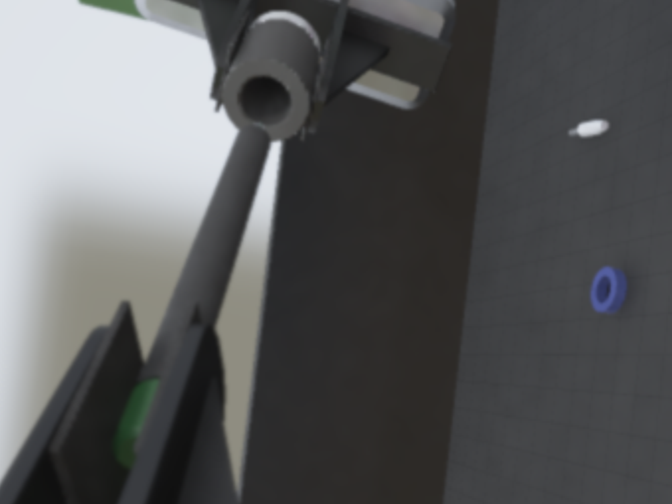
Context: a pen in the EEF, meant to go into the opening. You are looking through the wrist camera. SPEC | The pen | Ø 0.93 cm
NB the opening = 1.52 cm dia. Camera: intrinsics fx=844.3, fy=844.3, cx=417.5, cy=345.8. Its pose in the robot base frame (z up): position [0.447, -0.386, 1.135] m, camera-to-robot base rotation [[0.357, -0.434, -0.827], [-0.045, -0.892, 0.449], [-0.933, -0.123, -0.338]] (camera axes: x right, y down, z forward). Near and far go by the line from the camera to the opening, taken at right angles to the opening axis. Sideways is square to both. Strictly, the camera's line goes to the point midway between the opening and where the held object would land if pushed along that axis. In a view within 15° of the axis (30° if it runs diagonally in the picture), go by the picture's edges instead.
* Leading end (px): (260, 122)
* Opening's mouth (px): (265, 101)
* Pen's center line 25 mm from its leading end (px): (246, 160)
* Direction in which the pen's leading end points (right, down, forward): [-0.02, -0.59, 0.81]
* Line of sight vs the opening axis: 22°
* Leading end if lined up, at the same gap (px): (254, 133)
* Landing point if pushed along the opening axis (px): (270, 91)

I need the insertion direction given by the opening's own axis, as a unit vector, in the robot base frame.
[-0.41, 0.89, -0.18]

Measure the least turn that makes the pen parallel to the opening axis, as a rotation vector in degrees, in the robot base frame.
[0, 0, -1]

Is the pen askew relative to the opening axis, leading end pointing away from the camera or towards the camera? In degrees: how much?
1° away

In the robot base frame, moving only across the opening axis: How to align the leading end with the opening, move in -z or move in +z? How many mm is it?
1 mm +z

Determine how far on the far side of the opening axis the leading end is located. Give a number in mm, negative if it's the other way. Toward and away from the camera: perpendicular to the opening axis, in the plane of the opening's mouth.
-3

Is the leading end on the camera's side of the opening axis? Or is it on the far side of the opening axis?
Camera's side
